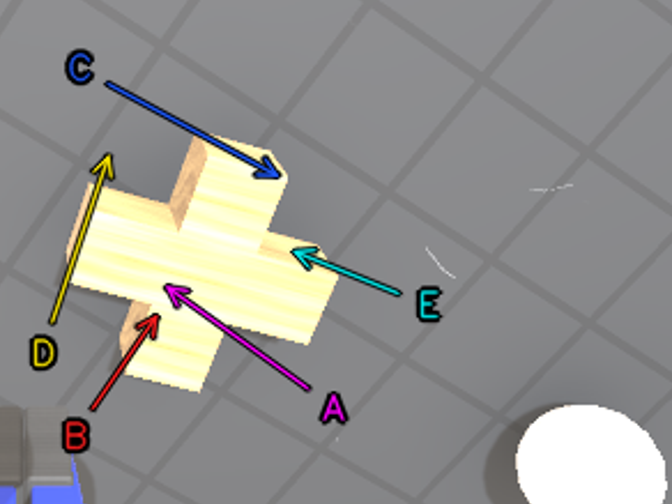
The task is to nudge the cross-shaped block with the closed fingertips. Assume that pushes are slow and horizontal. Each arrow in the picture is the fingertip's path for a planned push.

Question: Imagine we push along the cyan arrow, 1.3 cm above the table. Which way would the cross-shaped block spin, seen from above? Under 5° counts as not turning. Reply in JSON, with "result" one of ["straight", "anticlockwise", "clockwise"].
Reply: {"result": "anticlockwise"}
